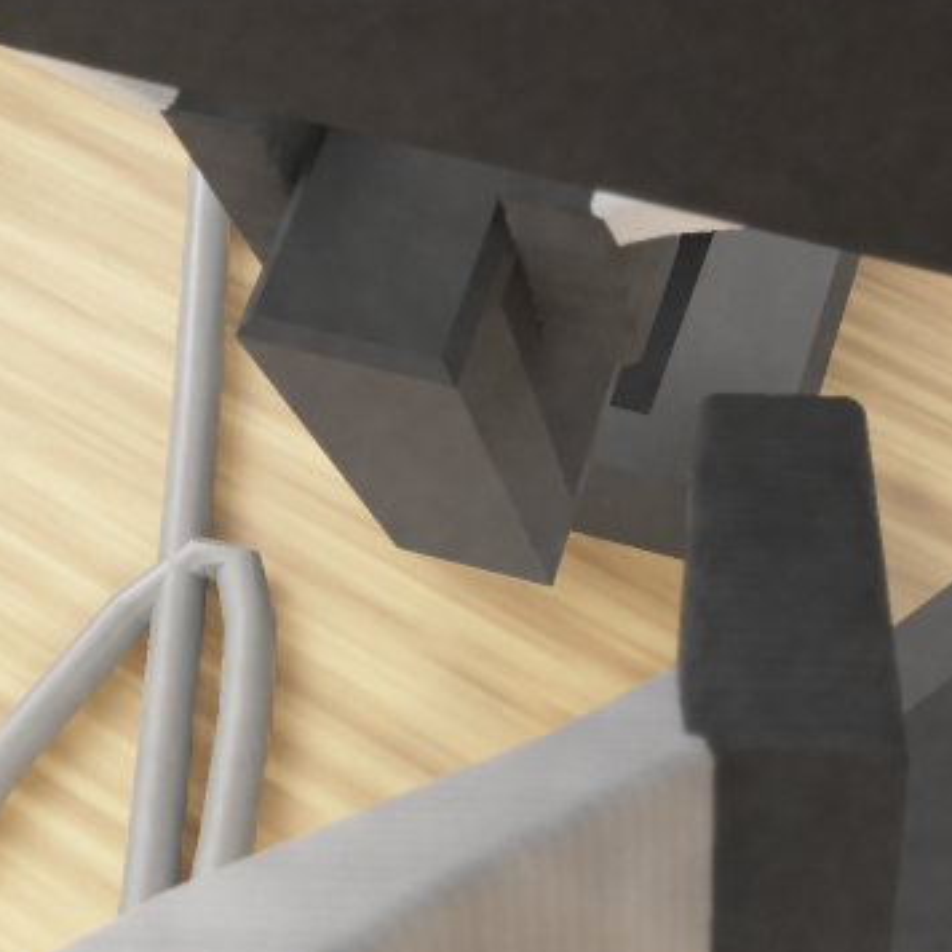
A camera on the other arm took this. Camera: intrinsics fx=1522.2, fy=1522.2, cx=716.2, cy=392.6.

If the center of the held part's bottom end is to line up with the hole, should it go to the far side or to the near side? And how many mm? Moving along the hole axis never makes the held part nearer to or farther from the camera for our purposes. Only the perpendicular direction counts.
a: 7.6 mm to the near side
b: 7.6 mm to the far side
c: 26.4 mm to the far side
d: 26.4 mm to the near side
c

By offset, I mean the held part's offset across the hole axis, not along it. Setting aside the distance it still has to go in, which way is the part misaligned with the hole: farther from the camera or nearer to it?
Nearer

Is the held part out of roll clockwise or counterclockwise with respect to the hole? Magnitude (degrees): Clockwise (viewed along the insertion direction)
counterclockwise, 1.5°

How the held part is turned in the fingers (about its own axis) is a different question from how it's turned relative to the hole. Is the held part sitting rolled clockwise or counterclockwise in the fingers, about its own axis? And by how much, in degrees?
counterclockwise, 1.5°

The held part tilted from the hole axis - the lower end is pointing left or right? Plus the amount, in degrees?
right, 1.3°

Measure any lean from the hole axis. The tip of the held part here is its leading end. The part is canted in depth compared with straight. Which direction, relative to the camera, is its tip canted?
Away from the camera

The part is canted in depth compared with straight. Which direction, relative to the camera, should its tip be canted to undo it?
Toward the camera

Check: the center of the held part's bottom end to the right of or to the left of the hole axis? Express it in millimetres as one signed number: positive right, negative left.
-15.5

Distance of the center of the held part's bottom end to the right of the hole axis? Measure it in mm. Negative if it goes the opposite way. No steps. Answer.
-15.5

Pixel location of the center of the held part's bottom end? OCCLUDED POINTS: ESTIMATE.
[532, 402]

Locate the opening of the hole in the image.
[629, 262]

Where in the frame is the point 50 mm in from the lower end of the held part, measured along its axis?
[454, 190]

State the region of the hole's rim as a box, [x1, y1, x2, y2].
[506, 126, 742, 415]

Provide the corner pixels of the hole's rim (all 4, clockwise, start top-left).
[612, 126], [742, 154], [648, 415], [506, 380]

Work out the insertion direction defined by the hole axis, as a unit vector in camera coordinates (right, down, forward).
[0.03, 0.49, 0.87]

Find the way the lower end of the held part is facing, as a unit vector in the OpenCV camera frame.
[0.03, 0.38, 0.92]

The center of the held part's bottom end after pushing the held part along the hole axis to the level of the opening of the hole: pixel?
[547, 453]

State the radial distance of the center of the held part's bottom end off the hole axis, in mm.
30.6 mm
